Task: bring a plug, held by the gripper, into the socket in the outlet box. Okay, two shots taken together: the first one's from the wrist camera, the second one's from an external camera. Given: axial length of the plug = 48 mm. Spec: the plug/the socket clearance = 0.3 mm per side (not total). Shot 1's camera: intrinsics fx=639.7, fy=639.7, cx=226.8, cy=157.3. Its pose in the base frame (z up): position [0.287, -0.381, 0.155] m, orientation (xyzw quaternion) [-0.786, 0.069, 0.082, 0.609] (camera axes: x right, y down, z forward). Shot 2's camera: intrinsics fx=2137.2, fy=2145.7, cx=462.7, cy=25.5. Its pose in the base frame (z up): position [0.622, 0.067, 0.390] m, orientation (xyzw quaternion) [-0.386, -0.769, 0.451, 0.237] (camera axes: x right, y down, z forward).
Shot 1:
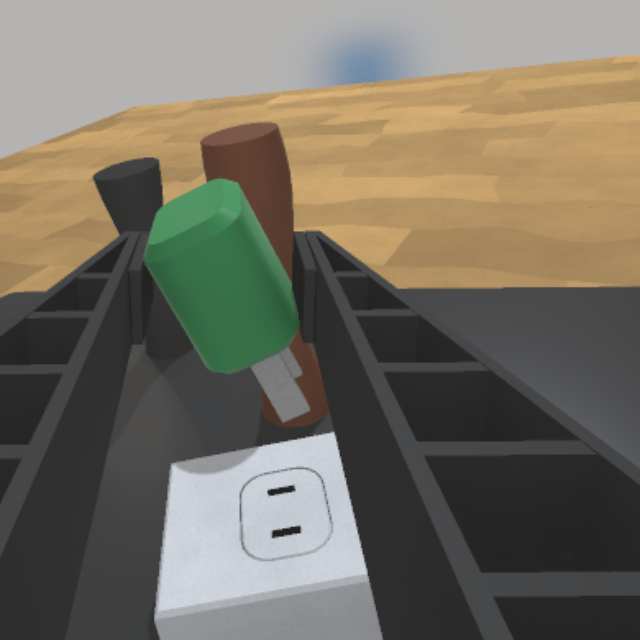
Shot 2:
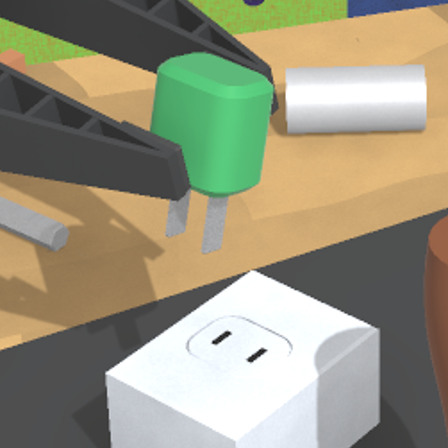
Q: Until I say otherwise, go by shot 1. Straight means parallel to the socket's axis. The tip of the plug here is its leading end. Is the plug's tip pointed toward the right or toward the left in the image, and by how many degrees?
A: Toward the right, 15°
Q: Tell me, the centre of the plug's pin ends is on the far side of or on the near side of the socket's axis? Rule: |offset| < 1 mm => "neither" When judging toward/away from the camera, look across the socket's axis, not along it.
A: near side
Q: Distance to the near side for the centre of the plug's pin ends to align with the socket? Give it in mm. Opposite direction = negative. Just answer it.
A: -7.7
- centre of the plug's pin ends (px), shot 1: (293, 396)
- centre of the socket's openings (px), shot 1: (283, 510)
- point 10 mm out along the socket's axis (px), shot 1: (275, 476)
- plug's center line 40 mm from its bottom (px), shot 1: (207, 243)
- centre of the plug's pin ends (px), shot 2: (192, 242)
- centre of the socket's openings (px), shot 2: (239, 346)
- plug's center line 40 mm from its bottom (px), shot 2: (212, 99)
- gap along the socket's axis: 35.4 mm
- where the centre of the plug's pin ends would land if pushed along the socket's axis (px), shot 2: (198, 351)
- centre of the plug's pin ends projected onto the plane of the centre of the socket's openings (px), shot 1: (322, 528)
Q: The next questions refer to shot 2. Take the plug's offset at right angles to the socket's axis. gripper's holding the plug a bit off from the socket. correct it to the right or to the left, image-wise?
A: to the right
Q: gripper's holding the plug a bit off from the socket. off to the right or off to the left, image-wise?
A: to the left
